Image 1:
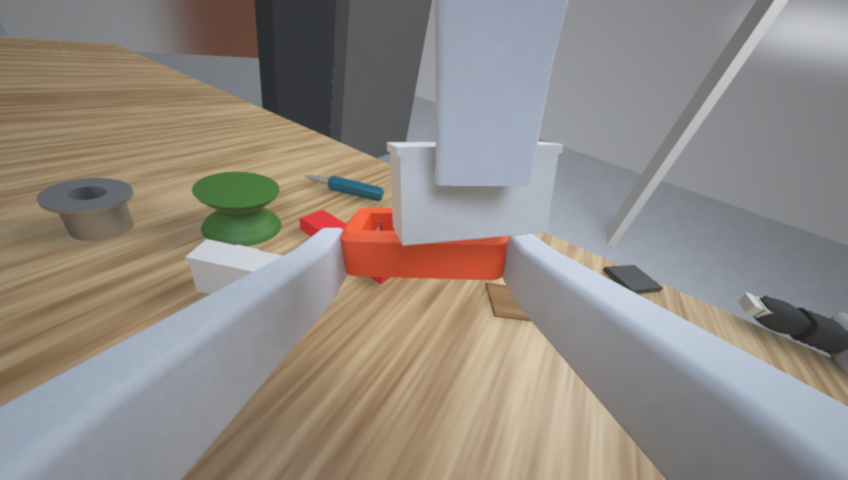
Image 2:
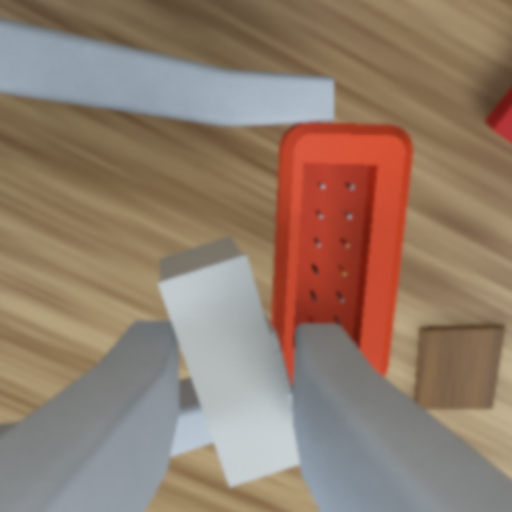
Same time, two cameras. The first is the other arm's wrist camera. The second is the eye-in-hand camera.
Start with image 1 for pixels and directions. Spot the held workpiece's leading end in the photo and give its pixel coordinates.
(467, 230)

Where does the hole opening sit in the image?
(420, 222)

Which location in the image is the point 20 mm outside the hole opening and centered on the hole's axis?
(420, 165)

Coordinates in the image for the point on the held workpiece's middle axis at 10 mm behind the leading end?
(469, 193)

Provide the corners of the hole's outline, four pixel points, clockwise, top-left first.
(370, 212), (475, 214), (479, 232), (360, 230)

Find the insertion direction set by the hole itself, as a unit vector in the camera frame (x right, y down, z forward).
[0.01, 0.88, 0.48]

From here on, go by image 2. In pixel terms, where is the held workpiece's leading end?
(223, 336)

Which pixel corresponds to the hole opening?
(333, 260)

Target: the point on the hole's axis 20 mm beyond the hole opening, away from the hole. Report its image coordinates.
(348, 283)

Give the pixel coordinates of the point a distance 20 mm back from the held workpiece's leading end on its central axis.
(235, 372)

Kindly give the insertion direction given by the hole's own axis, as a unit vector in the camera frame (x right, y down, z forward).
[0.01, -0.33, 0.94]

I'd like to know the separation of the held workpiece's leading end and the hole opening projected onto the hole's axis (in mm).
8.5 mm

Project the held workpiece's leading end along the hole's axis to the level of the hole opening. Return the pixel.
(224, 324)

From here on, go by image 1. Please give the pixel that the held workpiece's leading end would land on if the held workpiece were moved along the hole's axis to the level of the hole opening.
(466, 256)

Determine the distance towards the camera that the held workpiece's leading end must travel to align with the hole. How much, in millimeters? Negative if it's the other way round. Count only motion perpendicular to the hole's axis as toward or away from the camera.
-22.7

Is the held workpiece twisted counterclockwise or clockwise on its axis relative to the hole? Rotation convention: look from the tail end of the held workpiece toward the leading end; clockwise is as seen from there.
counterclockwise

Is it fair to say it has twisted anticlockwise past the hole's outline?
Yes

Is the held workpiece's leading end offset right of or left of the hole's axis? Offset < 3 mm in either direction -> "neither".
right

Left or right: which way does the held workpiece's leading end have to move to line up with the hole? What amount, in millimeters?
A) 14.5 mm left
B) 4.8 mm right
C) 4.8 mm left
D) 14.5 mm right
A

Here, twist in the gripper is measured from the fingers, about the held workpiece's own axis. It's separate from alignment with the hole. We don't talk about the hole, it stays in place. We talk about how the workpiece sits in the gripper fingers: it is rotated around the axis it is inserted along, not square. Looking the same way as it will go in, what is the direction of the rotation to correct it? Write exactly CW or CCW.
CW

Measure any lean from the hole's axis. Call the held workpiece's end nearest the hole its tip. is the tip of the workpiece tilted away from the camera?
no

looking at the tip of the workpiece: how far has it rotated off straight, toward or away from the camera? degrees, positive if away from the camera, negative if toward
-8°

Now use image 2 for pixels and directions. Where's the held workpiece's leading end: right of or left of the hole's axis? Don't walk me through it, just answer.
left
